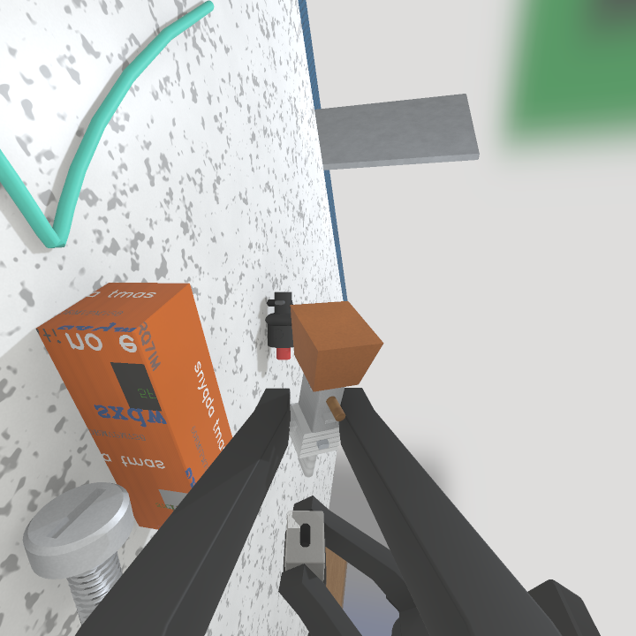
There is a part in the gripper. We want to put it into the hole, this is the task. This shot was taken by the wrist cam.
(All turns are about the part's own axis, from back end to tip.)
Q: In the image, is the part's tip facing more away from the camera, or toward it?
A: Away

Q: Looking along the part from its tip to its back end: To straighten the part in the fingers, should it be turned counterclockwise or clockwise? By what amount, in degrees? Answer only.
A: Counterclockwise, 21°
